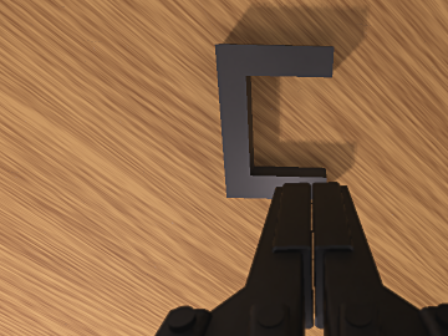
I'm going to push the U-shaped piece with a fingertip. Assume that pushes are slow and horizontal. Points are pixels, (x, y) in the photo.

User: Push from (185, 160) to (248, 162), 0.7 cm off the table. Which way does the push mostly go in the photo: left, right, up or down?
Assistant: right

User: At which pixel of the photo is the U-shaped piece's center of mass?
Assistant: (263, 125)

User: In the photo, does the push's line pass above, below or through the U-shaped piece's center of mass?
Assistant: Below it

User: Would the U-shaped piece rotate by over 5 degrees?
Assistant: Yes
